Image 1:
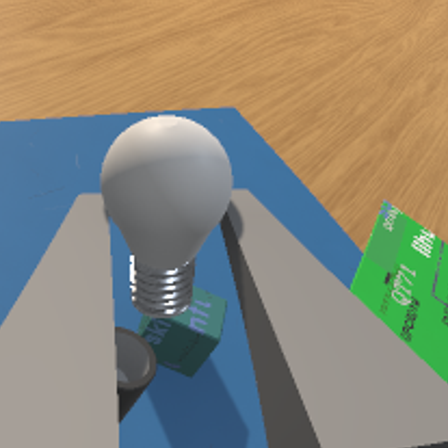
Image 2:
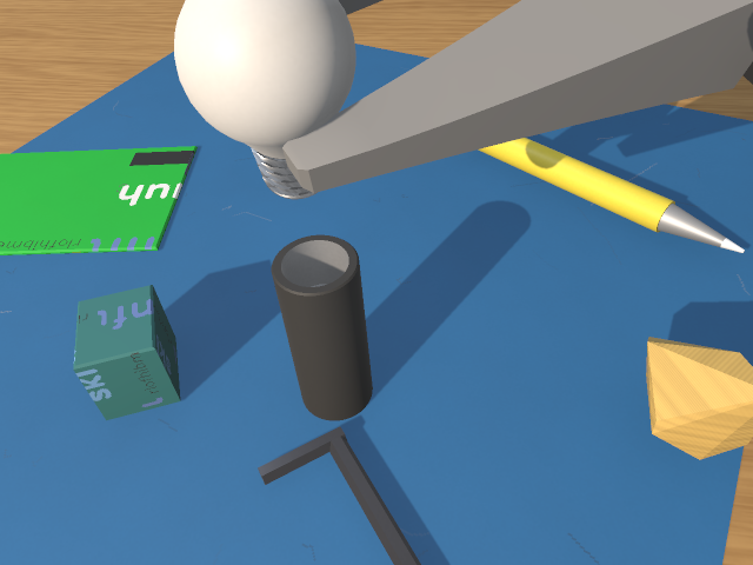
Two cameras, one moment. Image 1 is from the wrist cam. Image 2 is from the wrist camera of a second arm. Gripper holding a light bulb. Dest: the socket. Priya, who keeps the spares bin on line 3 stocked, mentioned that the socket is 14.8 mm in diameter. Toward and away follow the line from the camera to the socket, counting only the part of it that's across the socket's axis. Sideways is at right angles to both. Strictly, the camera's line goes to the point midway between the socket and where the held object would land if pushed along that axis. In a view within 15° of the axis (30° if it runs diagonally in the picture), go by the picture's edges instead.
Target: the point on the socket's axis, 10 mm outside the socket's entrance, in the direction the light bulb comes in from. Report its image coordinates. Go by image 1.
(136, 333)

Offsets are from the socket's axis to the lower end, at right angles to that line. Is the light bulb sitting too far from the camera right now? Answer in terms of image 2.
Yes

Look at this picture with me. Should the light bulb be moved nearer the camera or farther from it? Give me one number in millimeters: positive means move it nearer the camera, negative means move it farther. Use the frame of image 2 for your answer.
+0.7 mm

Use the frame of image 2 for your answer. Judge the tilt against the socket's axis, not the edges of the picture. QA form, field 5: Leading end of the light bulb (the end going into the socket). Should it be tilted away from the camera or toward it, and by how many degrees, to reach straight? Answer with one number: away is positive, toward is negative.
-21°

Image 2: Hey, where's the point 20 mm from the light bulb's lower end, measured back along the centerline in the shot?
(279, 101)

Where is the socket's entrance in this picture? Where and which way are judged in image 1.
(122, 356)

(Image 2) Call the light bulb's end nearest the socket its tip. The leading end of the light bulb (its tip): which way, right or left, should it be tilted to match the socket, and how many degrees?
Left, 3°

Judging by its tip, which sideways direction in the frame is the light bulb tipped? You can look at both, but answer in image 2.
Right

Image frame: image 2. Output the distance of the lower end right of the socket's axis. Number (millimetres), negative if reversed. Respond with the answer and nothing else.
-0.2

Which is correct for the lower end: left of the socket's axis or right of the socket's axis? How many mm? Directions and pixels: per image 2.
0.2 mm left

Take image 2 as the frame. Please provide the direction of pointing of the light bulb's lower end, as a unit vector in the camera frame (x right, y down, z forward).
[0.04, 0.39, 0.92]

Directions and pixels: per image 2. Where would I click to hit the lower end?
(298, 169)

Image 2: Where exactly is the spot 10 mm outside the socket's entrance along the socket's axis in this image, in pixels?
(308, 227)

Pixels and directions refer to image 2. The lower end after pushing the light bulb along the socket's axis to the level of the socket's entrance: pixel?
(313, 260)

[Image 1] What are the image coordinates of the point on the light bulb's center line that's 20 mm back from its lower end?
(164, 224)

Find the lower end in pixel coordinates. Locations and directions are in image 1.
(161, 299)

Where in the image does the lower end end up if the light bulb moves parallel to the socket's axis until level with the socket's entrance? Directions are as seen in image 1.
(124, 357)

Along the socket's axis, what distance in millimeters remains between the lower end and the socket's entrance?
23.8 mm

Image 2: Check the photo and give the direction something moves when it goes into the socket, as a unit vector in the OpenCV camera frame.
[0.06, 0.70, 0.71]

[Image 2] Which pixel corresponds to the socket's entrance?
(315, 262)

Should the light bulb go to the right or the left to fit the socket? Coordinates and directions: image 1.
It should go to the left.

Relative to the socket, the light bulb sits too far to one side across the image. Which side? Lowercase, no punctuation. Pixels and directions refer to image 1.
right
